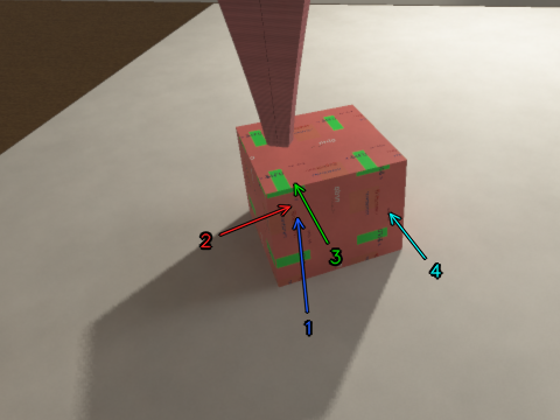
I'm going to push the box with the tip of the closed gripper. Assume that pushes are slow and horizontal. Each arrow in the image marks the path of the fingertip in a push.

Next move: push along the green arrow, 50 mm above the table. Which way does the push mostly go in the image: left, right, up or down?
up

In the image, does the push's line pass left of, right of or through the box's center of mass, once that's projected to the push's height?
Left of it

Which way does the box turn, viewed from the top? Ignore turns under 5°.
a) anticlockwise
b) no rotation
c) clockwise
c
